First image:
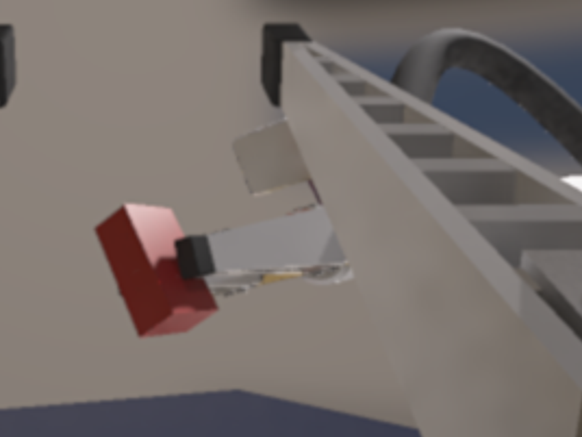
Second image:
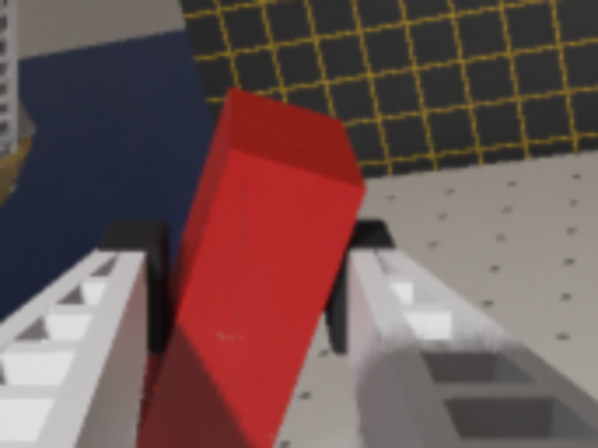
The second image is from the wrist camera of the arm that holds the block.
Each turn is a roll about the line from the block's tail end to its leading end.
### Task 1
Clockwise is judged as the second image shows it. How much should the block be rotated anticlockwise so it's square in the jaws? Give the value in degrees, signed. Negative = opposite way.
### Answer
+17.7
